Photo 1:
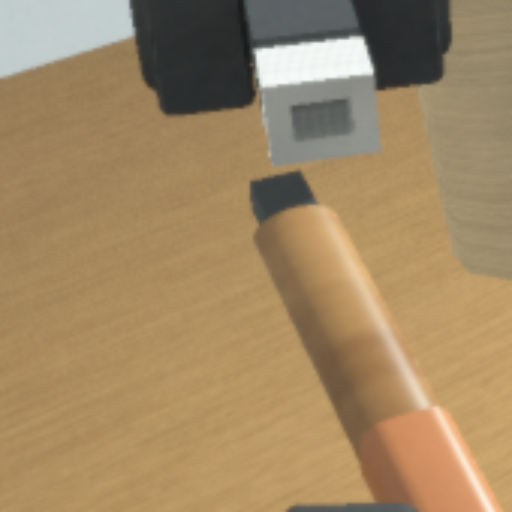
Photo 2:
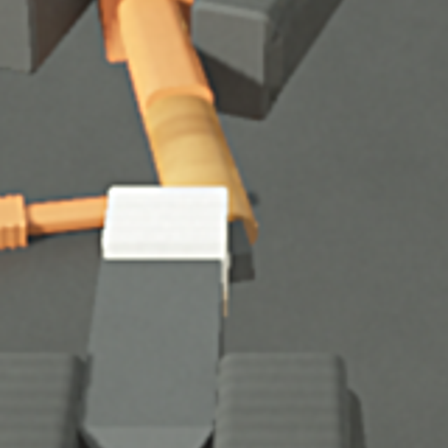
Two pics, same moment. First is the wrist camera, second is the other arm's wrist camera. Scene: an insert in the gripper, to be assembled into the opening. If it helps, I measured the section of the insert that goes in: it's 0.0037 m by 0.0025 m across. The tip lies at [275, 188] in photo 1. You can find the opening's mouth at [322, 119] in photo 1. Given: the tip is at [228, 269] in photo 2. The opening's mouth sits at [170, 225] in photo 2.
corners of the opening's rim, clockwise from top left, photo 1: [290, 105], [351, 97], [354, 133], [294, 141]
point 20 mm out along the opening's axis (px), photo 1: [362, 276]
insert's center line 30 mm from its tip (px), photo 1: [427, 487]
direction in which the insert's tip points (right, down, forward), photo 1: [-0.46, -0.60, 0.66]
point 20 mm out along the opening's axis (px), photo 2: [185, 70]
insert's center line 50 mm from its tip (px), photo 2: [147, 13]
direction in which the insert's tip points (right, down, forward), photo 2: [0.19, 0.42, -0.89]
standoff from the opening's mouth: 0.8 mm
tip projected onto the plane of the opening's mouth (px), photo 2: [228, 276]
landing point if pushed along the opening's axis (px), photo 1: [274, 182]
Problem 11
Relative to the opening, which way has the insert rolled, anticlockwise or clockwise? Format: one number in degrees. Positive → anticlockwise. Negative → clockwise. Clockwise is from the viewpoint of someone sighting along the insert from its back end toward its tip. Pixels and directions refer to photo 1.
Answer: -2
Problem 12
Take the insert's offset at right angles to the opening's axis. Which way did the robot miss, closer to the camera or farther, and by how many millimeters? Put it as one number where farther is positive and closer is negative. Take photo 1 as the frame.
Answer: +4.3 mm
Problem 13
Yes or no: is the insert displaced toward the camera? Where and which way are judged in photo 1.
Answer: No
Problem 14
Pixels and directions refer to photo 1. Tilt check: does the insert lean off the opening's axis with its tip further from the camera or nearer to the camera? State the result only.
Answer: nearer
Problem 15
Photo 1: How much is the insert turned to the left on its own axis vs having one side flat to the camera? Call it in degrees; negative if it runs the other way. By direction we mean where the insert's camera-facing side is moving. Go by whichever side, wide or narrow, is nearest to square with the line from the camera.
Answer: -18
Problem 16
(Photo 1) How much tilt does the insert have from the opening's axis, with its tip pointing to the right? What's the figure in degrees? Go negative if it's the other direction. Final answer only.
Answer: -10
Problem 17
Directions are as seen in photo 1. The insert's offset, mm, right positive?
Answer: -4.3 mm
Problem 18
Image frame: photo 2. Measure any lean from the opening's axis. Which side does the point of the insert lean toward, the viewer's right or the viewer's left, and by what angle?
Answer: The viewer's right, 10°
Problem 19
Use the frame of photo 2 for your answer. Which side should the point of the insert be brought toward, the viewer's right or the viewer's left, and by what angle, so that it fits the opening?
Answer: The viewer's left, 10°
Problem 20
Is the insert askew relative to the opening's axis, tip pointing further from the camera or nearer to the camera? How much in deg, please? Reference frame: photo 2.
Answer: nearer, 10 degrees
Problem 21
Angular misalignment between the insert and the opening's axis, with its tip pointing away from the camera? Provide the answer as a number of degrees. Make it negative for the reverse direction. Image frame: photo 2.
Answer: -10
